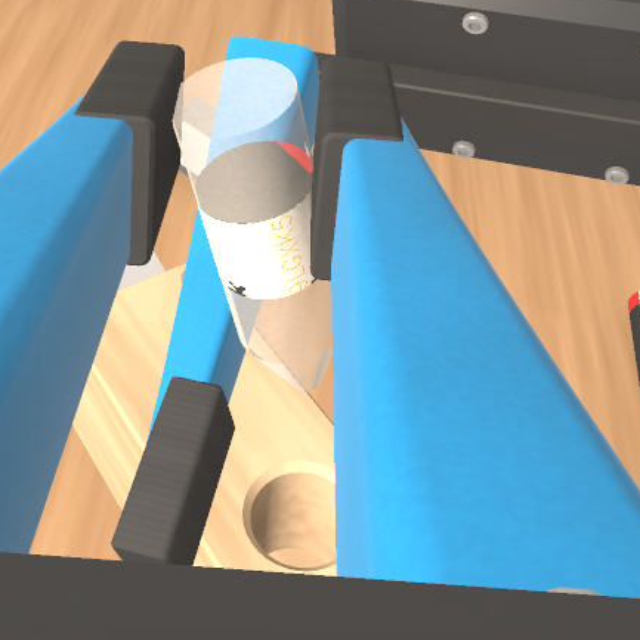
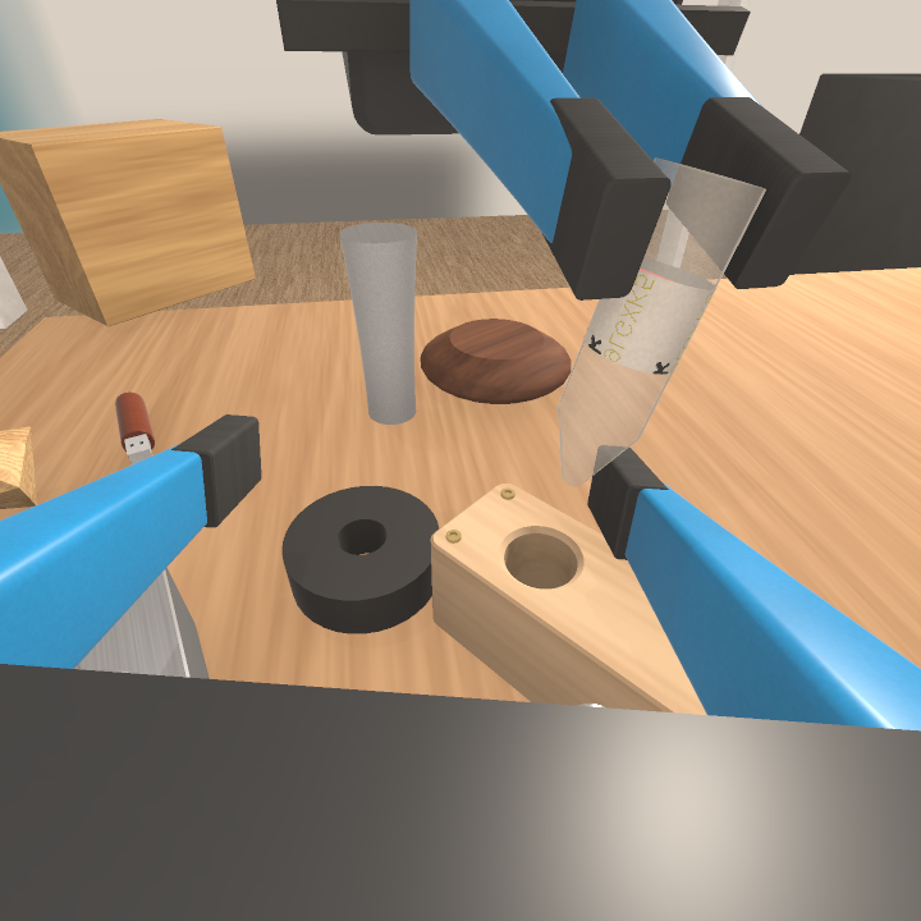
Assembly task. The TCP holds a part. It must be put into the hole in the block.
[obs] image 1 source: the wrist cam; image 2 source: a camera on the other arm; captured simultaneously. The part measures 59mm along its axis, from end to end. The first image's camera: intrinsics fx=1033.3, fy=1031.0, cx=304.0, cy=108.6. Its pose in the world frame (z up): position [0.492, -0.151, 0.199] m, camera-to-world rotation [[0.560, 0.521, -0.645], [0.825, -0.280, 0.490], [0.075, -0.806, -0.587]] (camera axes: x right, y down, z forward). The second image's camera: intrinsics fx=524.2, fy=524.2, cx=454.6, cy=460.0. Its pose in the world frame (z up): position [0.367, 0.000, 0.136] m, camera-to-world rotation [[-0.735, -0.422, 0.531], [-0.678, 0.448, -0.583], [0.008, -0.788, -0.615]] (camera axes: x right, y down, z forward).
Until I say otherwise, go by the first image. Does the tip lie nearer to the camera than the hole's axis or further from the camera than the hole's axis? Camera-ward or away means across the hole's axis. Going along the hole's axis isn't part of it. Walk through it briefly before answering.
The first image: tip at (307, 381), hole at (303, 513)
The second image: tip at (571, 480), hole at (541, 556)
Let g be the gap along the axis, d the offset away from the first image's camera, and s the offset to the right in the first image
s ≈ -2.0 mm
In the first image it looks 20.2 mm out along the axis: 0.54 g + 0.84 d + 0.01 s = 20.2
In the second image it looks 16.8 mm out along the axis: 0.68 g - 0.69 d - 0.27 s = 16.8
Solving: g = 29.3 mm, d = 5.3 mm
=> further
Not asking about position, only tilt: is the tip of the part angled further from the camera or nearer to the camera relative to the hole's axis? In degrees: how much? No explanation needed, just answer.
3° further
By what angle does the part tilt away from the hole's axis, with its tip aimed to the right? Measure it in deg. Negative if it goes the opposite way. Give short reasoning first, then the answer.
Tip at (307, 381)
50 mm back along its center line: (247, 150)
If it were straight, that would be at (335, 142)
The difference has a component of 86.5 px to the left
At about 7.36 px/mm, that's 86.5 / 7.36 = 11.8 mm
Its top leans asin(11.8 / 50) = 14° that way, so its tip points to the right
=> 14
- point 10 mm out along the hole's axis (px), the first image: (307, 479)
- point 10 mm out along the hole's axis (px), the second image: (545, 528)
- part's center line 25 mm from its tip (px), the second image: (618, 375)
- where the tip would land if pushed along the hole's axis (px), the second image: (554, 570)
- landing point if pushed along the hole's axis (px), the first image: (295, 486)
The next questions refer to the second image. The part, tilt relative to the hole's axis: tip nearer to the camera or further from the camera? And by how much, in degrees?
8° nearer
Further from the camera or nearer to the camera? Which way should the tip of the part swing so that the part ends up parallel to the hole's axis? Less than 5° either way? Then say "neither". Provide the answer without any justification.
further
